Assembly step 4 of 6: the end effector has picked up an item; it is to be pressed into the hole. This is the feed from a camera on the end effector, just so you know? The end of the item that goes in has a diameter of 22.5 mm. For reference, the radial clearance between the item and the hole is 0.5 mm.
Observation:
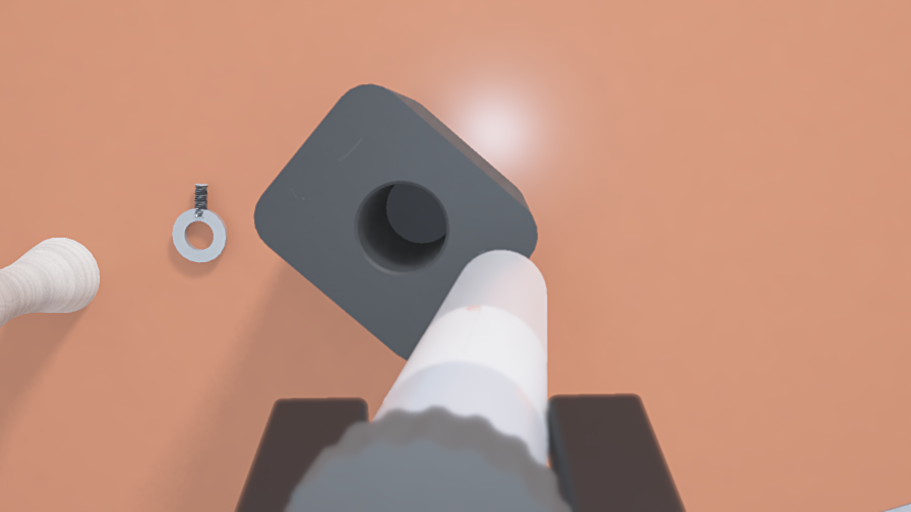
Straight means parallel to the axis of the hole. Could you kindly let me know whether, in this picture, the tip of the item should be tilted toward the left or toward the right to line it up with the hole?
The tip should be tilted toward the left.

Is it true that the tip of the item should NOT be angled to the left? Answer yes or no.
no

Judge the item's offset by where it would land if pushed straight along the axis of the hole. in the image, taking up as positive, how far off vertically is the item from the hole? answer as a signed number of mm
-15 mm

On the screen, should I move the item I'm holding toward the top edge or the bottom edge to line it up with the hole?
top

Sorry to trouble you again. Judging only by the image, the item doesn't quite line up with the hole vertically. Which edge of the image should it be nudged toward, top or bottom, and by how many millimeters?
Top, 15 mm

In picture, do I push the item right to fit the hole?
No
